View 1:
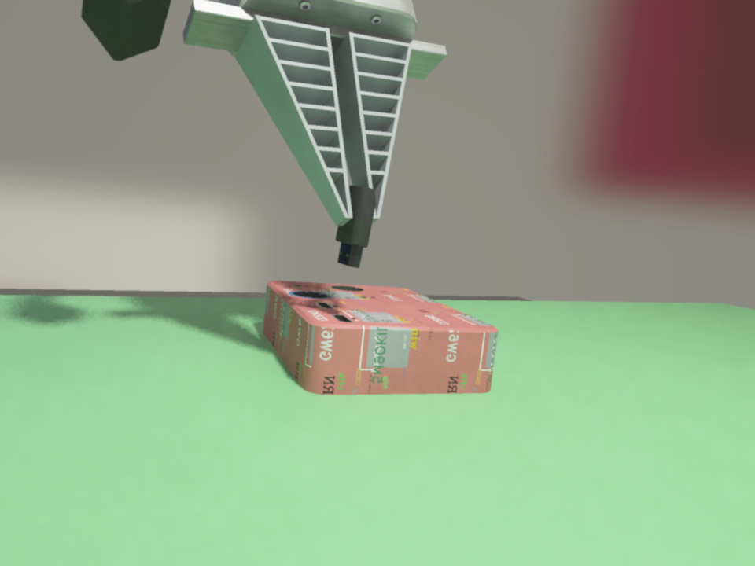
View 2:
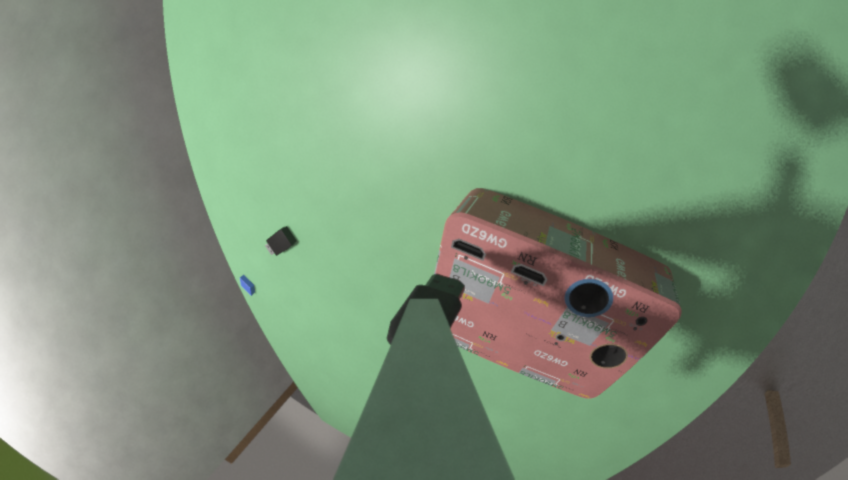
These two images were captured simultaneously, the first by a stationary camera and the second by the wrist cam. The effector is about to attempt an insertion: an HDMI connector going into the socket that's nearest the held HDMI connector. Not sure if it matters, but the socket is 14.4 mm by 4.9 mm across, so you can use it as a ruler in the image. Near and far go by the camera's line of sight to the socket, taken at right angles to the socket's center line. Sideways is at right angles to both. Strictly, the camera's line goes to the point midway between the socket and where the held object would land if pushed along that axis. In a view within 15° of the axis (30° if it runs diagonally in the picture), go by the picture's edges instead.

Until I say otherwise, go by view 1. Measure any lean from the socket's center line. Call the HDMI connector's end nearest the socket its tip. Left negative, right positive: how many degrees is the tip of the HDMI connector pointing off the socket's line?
-5°
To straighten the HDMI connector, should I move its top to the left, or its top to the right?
Top to the left
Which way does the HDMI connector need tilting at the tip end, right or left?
Right
